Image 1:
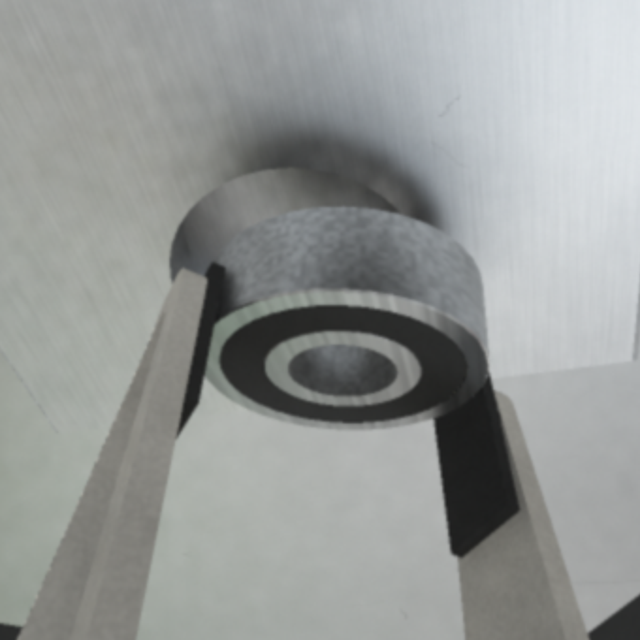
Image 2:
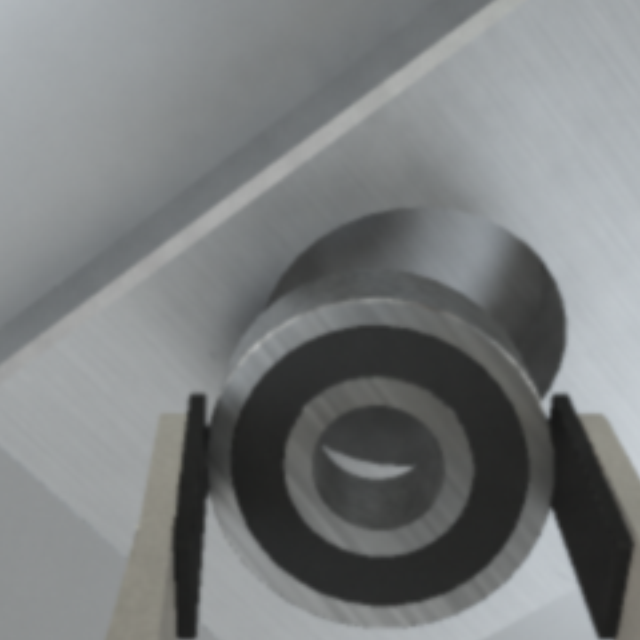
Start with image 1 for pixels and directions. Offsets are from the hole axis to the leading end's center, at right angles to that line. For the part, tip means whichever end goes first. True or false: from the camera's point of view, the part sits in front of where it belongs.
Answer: True
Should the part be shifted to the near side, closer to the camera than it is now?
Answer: No
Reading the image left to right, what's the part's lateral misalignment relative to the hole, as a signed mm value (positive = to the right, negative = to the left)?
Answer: +8.7 mm
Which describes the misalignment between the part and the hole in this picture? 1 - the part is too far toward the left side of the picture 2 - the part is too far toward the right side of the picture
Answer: 2
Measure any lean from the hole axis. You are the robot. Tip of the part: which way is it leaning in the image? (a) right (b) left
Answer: a
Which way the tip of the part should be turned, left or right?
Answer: It should be turned to the left.
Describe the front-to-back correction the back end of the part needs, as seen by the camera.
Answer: Leaning toward the camera
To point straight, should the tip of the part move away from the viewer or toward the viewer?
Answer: away
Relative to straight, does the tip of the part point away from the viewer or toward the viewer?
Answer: toward
